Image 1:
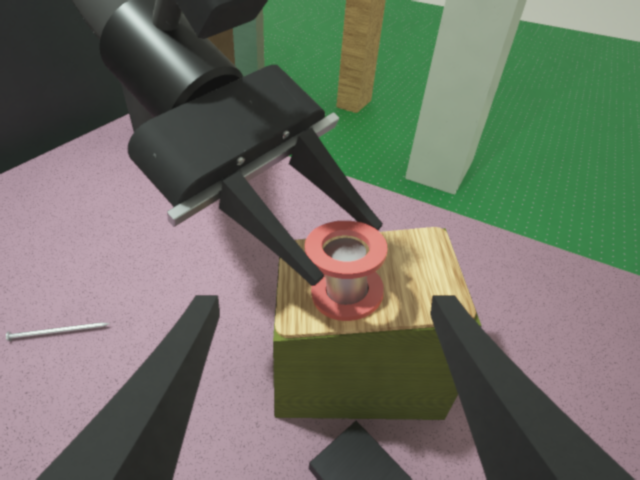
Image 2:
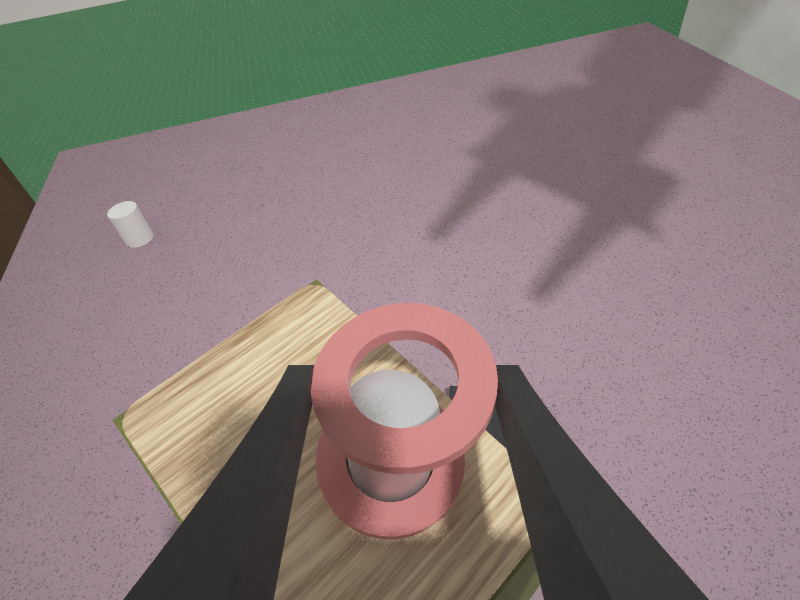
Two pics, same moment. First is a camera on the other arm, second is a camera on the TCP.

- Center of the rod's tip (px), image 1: [343, 252]
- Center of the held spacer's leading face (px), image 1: [345, 250]
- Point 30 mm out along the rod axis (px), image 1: [340, 211]
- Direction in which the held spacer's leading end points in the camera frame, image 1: [0.01, 0.77, 0.63]
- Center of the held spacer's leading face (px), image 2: [404, 384]
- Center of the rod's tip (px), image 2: [389, 413]
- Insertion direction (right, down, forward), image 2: [0.00, 0.60, 0.80]
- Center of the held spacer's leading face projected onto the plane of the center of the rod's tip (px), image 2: [403, 396]
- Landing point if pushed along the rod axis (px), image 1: [346, 259]
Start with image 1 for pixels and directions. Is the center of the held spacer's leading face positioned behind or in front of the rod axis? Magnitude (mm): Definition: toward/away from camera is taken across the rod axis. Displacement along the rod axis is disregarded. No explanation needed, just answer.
6.0 mm in front
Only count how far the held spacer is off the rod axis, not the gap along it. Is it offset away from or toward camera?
Toward
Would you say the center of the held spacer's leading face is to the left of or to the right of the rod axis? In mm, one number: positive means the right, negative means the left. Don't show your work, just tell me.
1.1
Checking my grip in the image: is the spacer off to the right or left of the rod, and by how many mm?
Right, 1.1 mm
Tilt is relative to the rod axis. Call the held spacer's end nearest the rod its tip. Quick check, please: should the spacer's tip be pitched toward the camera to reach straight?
No
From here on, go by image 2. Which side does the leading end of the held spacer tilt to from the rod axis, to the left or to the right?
Right
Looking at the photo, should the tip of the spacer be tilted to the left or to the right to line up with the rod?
To the left.
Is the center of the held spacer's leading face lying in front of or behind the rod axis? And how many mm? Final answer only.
5.0 mm behind
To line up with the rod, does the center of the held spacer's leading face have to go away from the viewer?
No
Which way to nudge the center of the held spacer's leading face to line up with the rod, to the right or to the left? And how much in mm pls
3.5 mm left
